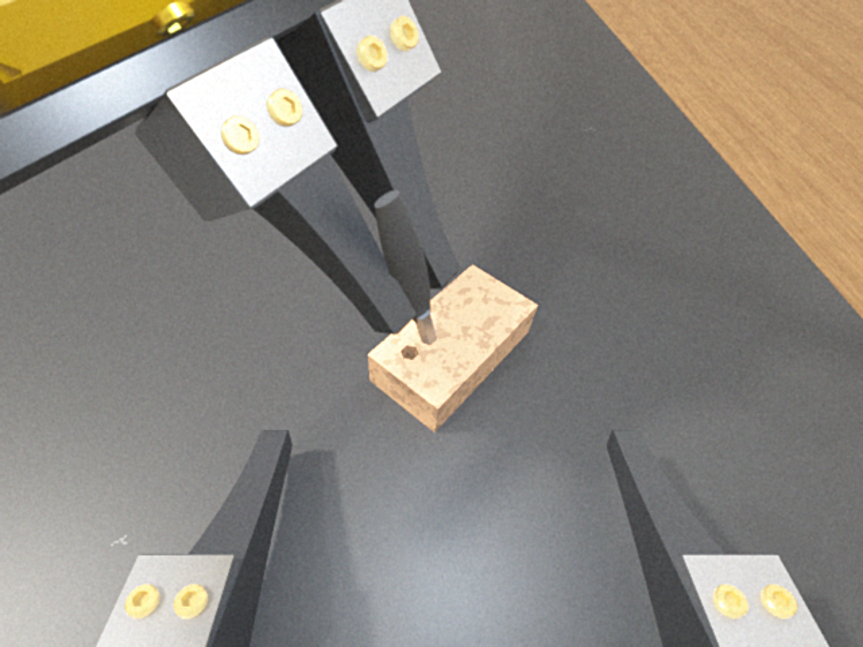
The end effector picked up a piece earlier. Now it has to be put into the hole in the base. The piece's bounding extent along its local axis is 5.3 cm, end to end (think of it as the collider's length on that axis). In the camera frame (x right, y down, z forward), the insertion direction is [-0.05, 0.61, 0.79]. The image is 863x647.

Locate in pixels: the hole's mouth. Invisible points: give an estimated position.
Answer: [409, 352]
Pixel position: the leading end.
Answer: [429, 337]
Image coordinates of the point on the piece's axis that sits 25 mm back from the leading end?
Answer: [413, 287]
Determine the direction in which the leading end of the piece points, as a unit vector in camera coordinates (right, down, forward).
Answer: [0.13, 0.43, 0.89]
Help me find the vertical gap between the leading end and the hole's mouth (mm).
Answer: 12 mm
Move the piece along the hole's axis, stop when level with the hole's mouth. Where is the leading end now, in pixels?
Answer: [426, 364]
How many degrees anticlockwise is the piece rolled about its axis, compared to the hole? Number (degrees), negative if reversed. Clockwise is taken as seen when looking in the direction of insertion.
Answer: -12
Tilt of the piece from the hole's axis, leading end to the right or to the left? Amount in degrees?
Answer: Right, 10°
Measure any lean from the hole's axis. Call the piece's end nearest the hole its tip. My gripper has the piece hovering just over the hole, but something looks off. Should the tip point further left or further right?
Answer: Further left.
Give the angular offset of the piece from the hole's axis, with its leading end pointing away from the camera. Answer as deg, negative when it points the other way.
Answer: +13
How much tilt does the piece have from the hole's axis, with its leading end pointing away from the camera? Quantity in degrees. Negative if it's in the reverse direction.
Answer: +13
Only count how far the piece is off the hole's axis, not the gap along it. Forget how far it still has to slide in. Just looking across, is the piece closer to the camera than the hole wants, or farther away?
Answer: closer
